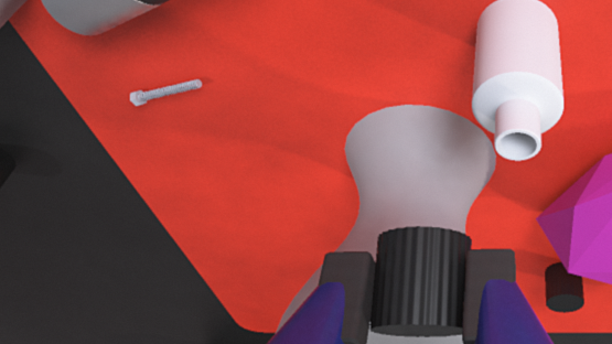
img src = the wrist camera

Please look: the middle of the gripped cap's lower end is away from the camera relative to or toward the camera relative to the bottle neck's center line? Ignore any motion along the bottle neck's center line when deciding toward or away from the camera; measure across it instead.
Toward

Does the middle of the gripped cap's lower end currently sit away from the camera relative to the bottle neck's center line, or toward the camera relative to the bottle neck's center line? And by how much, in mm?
16 mm toward

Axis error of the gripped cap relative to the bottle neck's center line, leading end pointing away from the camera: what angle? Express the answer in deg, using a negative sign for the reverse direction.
-18

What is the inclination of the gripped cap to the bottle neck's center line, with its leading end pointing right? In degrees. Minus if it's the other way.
-2
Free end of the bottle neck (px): (517, 145)
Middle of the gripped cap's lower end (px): (425, 239)
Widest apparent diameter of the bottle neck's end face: 47 px
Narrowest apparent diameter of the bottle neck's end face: 31 px
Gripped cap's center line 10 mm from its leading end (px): (422, 290)
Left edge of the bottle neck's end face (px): (494, 144)
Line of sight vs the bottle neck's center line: 48°
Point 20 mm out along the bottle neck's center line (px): (517, 206)
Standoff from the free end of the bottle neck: 41 mm
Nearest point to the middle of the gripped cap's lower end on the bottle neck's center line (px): (518, 283)
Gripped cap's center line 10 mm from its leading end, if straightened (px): (419, 284)
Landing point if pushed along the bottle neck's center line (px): (442, 97)
